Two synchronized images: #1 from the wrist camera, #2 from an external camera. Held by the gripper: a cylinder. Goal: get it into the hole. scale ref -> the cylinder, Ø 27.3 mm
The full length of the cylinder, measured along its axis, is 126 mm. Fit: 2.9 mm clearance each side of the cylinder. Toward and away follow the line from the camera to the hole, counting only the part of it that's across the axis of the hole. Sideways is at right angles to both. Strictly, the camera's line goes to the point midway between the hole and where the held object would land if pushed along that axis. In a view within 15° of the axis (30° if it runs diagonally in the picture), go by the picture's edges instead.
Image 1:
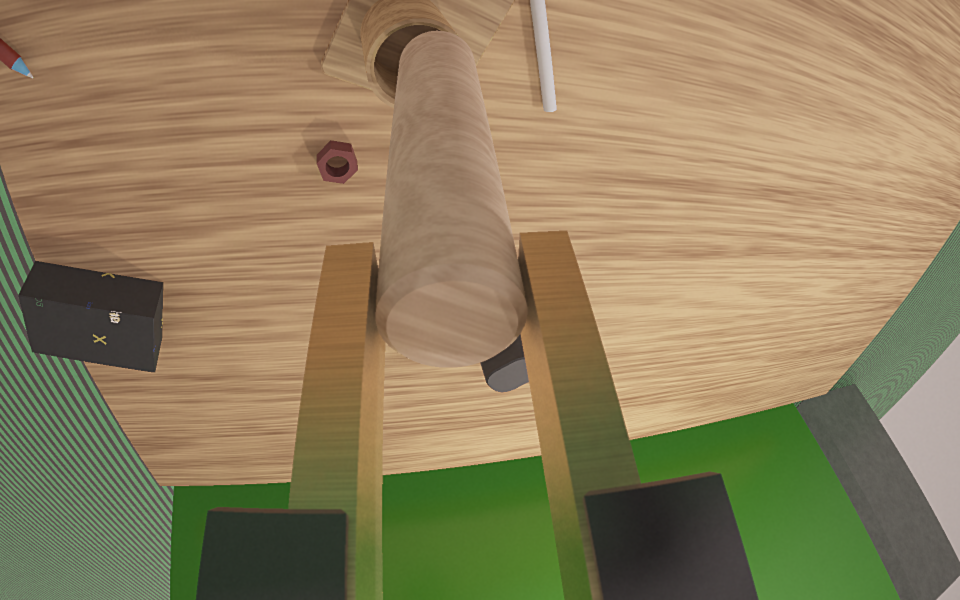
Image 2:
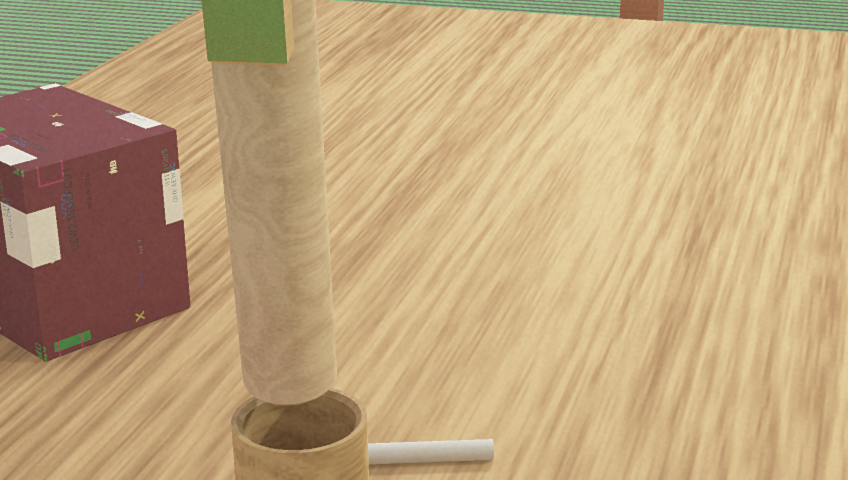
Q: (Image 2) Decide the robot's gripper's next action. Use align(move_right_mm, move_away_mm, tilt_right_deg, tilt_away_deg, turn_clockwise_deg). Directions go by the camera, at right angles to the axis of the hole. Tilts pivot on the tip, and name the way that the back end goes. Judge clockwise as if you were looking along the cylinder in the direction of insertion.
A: align(2.0, -6.8, 1, 9, 0)
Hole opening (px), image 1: [417, 66]
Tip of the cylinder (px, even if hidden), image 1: [436, 63]
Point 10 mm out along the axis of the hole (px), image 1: [421, 75]
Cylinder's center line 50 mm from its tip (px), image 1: [440, 124]
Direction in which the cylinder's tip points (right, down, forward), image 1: [-0.08, -0.72, 0.68]
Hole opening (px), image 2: [299, 417]
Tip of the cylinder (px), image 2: [290, 380]
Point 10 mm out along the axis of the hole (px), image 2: [297, 387]
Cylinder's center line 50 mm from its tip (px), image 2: [278, 233]
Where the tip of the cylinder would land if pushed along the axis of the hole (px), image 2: [291, 406]
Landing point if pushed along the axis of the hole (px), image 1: [433, 56]
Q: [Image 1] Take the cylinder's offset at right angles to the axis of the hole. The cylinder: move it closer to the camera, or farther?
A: Farther
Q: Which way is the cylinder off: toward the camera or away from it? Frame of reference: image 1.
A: Toward the camera, 1.1 mm.
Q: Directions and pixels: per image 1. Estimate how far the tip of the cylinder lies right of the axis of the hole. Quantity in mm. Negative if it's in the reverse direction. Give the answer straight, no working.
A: 7.0
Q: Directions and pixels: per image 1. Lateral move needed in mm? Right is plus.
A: -7.0 mm
